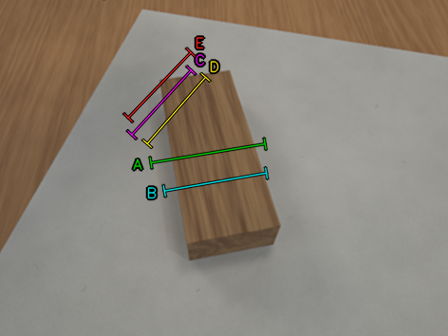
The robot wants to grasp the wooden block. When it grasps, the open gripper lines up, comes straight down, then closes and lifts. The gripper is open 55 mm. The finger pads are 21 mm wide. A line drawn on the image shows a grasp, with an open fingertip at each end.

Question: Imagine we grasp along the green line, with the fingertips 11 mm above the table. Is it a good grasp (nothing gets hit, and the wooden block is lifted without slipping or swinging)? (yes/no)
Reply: yes
